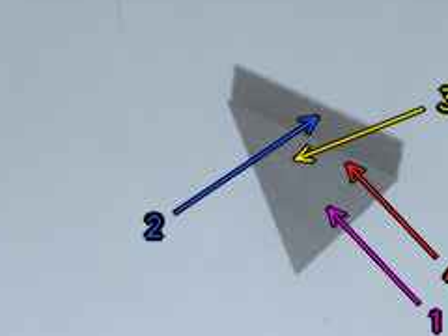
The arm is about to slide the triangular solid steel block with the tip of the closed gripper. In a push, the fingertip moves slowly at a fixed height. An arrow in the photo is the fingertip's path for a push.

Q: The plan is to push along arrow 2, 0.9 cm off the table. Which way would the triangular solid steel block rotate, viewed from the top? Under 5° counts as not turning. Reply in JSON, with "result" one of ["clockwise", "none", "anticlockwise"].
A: {"result": "clockwise"}
